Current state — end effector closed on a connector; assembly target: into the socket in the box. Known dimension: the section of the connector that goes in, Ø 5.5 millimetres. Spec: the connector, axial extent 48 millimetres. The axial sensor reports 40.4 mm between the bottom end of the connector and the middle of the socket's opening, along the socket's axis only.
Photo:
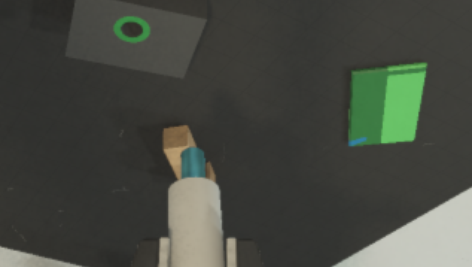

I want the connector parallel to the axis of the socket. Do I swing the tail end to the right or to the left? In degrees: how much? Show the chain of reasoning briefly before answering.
Tip at (192, 151)
20 mm back along its center line: (195, 227)
If it were straight, that would be at (191, 229)
The difference has a component of 3.5 px to the right
At about 4.71 px/mm, that's 3.5 / 4.71 = 0.7 mm
Its tail end leans asin(0.7 / 20) = 2° that way, so its tip points to the left
Answer: left, 2°

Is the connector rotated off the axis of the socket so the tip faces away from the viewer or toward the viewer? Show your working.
Tip at (192, 151)
20 mm back along its center line: (195, 227)
If it were straight, that would be at (191, 229)
The difference has a component of 2.0 px toward the viewer
At about 2.29 px/mm, that's 2.0 / 2.29 = 0.9 mm
Its tail end leans asin(0.9 / 20) = 3° that way, so its tip points away from the viewer
Answer: away
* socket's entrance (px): (131, 29)
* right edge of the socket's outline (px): (143, 30)
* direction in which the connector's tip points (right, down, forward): [-0.05, -0.73, 0.68]
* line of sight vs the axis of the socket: 45°
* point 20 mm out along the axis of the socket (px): (126, 84)
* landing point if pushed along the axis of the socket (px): (193, 29)
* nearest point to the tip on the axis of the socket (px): (119, 151)
